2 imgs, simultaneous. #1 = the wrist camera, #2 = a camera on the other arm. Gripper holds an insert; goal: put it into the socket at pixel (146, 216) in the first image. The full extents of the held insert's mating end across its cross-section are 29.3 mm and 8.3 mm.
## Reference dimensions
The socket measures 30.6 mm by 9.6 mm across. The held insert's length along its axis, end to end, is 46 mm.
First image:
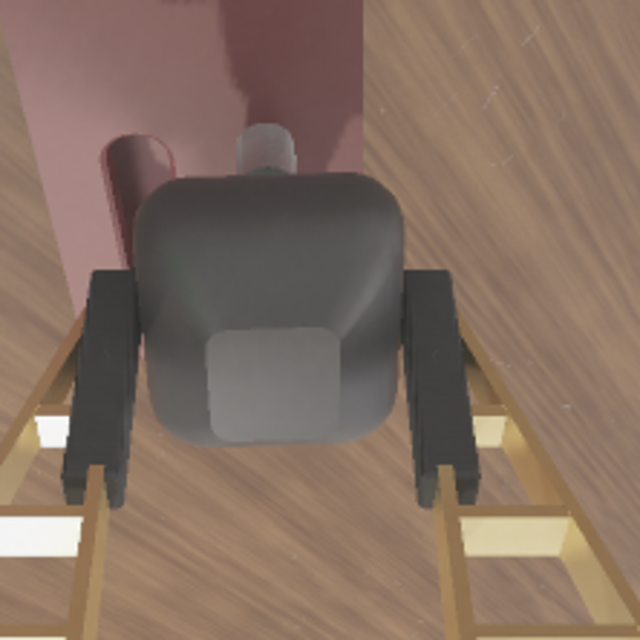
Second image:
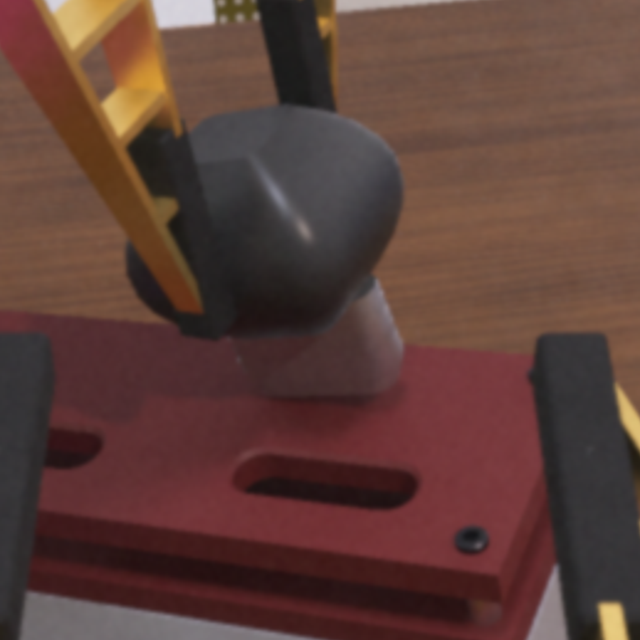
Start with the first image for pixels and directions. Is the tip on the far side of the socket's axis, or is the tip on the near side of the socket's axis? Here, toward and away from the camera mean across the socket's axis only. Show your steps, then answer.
The first image: tip at (266,196), socket at (146,216)
The second image: tip at (331,382), socket at (322,477)
Let g be the gap along the axis, d the offset away from the first image's camera, and s the offset to the right in the first image
s ≈ 18.3 mm
In the first image it looks -5.1 mm out along the axis: 0.66 g + 0.75 d - 0.05 s = -5.1
In the second image it looks 14.6 mm out along the axis: 0.76 g - 0.41 d + 0.5 s = 14.6
Solving: g = 2.8 mm, d = -8.1 mm
So: near side
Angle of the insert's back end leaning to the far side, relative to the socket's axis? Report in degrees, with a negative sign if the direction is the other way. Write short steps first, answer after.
If it were straight, the insert would be seen about 40° from end-on
It's seen about 30° from end-on
Its back end leans 40 - 30 = 10° to the near side, so its tip points to the far side
So: -10
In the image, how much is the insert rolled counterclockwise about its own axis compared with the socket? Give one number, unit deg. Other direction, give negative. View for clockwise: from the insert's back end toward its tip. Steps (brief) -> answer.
Across its tip, its midline runs from (243,197) to (289,195)
Matched to the socket, that would run from (243,198) to (289,195)
So it's rolled about 2° clockwise
So: -2
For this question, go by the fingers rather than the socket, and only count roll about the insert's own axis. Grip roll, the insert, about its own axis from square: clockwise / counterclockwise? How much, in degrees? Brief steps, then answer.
Across its tip, its midline runs from (243,197) to (289,195)
Square in the fingers, that would run from (243,196) to (289,196)
So it's rolled about 1° counterclockwise
So: counterclockwise, 1 degree
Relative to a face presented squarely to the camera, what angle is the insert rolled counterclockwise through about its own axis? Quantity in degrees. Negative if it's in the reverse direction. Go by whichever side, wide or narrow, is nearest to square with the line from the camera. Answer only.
0
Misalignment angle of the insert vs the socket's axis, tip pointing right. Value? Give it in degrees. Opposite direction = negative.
0
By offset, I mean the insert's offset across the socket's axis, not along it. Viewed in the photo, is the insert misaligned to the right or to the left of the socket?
Right
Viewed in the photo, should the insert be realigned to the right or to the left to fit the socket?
Left
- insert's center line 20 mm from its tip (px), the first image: (269,268)
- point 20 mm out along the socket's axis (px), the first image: (137,306)
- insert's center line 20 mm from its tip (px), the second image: (288,281)
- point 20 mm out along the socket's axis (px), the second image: (296,377)
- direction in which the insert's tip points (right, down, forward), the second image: [0.34, 0.79, 0.51]
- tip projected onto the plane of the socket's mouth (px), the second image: (334,396)
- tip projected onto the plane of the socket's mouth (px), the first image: (266,184)
